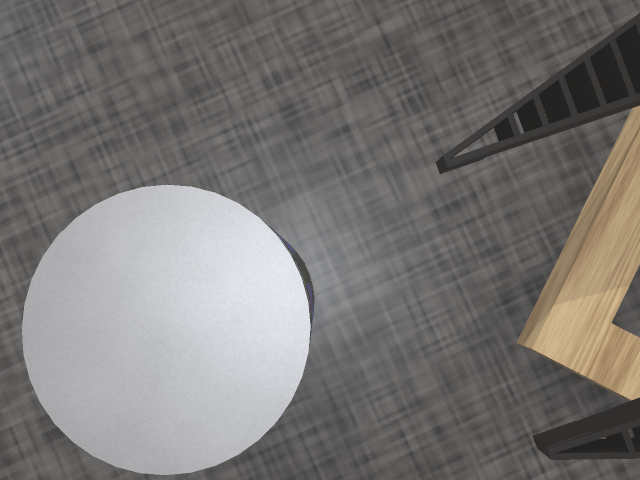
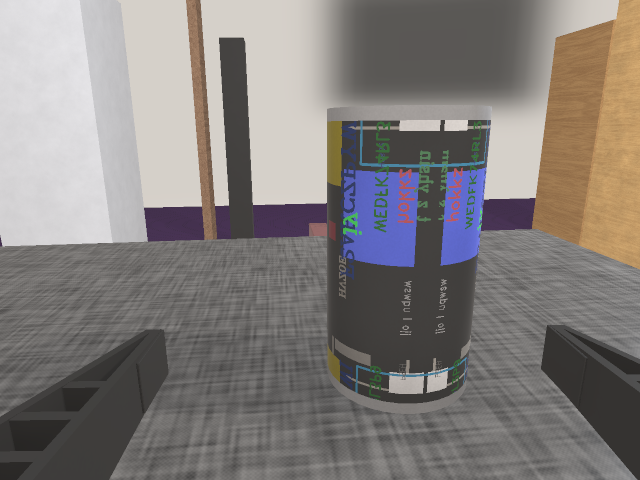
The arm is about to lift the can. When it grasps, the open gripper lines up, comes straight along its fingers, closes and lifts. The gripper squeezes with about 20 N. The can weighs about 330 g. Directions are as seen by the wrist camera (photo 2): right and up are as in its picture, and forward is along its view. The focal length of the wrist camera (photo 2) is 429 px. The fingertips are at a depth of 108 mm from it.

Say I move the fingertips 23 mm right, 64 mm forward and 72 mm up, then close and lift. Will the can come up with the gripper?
Yes

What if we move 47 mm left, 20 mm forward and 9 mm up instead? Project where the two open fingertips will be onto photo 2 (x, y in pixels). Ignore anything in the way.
[32, 304] and [352, 301]

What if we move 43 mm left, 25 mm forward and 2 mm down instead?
[57, 336] and [364, 332]
